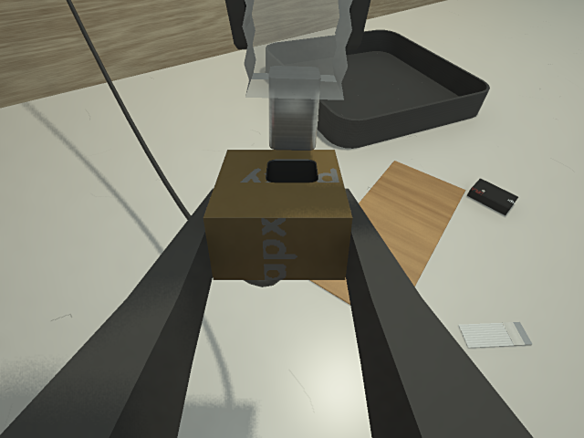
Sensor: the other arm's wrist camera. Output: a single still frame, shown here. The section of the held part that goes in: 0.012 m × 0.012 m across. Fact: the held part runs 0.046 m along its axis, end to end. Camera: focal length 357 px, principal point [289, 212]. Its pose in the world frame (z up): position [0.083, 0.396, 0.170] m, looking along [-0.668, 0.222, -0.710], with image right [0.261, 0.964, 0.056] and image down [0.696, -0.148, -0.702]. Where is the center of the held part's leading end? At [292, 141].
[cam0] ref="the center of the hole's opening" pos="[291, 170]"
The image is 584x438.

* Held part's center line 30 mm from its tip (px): [296, 12]
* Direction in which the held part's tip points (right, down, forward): [-0.03, 0.82, 0.57]
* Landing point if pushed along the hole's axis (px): [292, 158]
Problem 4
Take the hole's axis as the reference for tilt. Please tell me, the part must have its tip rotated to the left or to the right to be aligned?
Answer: To the right.
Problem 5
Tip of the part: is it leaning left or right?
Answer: Left.
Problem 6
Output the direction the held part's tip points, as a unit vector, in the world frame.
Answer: [0.18, -0.02, -0.98]
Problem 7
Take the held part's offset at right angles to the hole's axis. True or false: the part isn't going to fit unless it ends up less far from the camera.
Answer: True
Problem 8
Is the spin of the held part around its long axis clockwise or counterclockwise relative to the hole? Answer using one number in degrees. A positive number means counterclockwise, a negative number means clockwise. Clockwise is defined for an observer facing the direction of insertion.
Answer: 0
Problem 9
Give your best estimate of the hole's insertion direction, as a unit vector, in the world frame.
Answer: [0.21, 0.00, -0.98]
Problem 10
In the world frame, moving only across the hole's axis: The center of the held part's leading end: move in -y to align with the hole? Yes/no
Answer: Yes
